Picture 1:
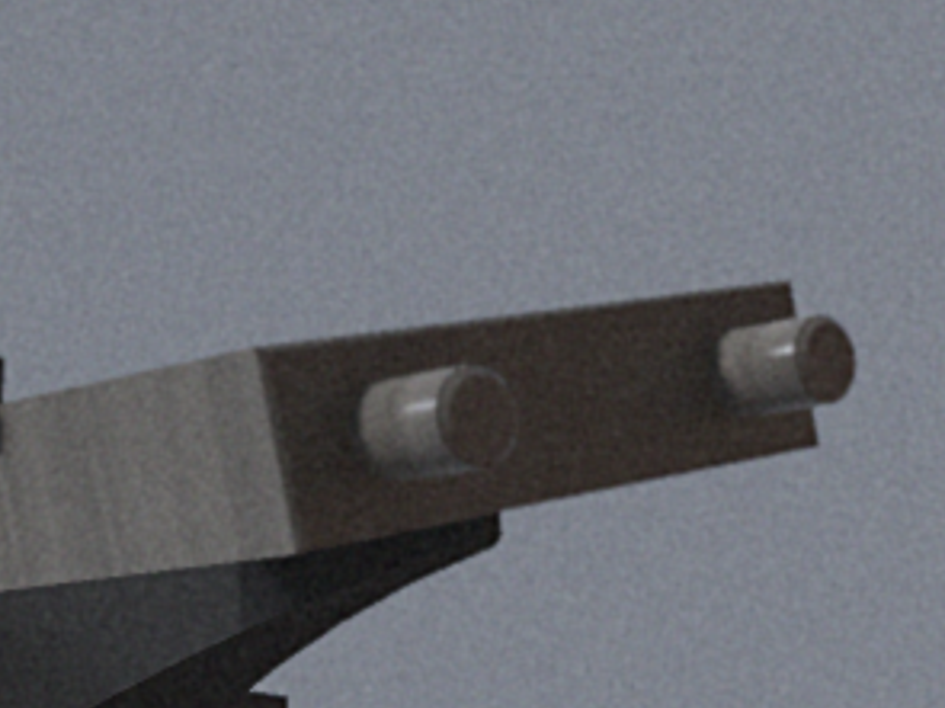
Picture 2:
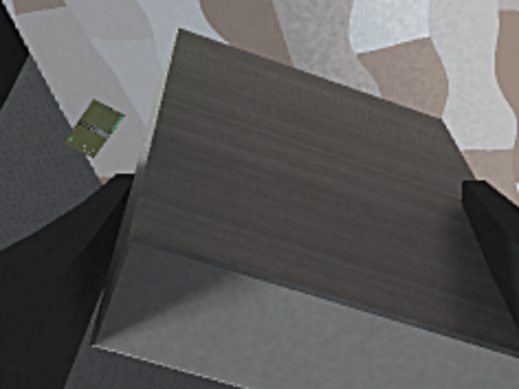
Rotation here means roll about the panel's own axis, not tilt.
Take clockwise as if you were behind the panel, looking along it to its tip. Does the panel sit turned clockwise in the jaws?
Yes
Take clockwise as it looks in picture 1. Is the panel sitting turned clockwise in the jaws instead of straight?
No
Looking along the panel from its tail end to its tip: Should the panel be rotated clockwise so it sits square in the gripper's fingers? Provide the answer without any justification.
No
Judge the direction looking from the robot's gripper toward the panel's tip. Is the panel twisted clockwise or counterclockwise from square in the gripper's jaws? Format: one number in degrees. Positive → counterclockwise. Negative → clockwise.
-20
